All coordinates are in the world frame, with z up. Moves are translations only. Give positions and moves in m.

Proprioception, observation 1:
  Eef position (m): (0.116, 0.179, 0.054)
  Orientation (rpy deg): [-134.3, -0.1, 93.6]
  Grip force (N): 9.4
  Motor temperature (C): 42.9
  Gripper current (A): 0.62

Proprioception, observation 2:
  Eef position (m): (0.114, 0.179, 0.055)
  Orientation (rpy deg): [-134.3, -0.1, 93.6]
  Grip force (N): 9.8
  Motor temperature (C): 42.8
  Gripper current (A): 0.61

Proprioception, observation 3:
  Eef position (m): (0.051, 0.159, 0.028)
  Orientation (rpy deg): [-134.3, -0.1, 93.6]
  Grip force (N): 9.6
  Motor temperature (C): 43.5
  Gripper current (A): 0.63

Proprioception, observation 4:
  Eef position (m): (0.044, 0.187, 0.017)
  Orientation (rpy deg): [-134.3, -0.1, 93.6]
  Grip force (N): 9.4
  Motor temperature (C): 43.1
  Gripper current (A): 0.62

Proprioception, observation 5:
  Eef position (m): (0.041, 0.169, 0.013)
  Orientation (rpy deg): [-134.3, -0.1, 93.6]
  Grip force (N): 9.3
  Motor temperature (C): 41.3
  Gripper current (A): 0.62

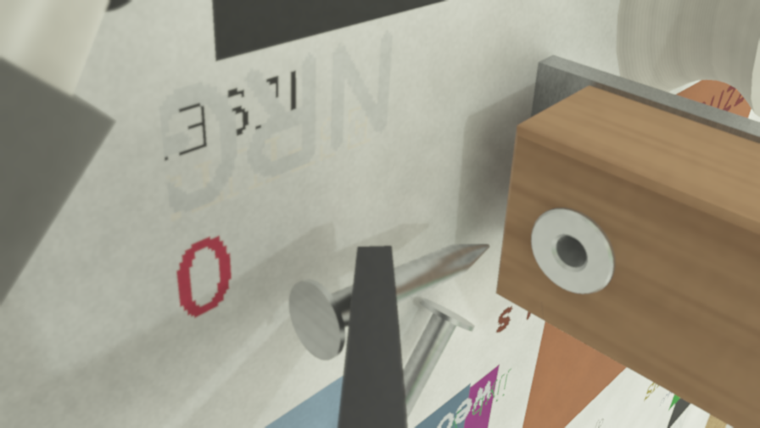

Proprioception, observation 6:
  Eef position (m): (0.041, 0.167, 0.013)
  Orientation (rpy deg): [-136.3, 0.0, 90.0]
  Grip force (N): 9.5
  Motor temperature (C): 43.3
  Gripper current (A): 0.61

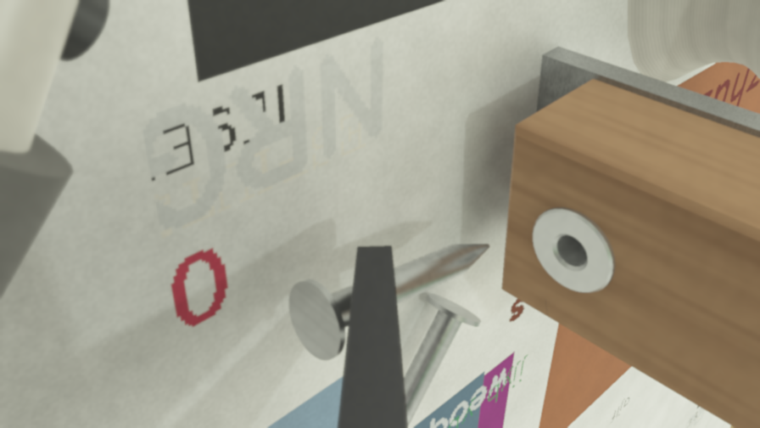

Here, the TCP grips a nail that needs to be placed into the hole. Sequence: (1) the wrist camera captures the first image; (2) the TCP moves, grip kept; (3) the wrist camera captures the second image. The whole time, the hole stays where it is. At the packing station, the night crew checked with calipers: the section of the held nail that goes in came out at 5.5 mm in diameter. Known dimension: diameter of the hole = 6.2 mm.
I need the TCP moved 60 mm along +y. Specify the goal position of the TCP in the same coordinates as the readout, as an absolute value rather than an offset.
(0.041, 0.227, 0.013)

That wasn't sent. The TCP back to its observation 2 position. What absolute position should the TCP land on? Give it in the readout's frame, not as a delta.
(0.114, 0.179, 0.055)

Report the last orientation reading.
[-136.3, 0.0, 90.0]
